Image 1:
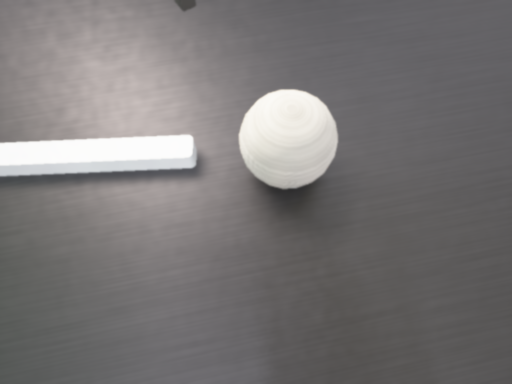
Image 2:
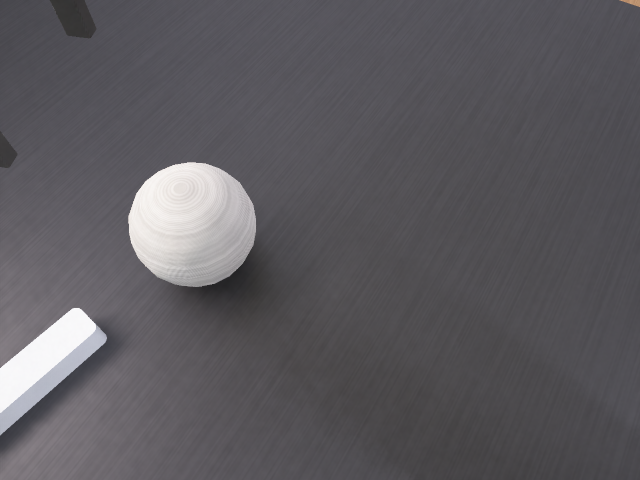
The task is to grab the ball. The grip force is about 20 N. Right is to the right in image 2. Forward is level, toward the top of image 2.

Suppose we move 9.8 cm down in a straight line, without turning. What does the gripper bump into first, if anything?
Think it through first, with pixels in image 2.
Path of the gripper's tip: [44, 90] to [126, 226]
Height above the table: 11.5 cm to 1.7 cm
Nothing is in the way.
Answer: Nothing
